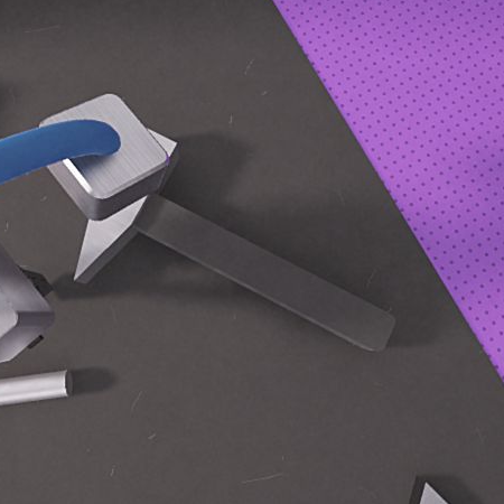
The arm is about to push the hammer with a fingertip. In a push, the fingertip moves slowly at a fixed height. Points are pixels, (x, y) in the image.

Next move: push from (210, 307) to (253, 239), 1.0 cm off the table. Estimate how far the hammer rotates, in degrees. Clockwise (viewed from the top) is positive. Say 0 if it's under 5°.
-25
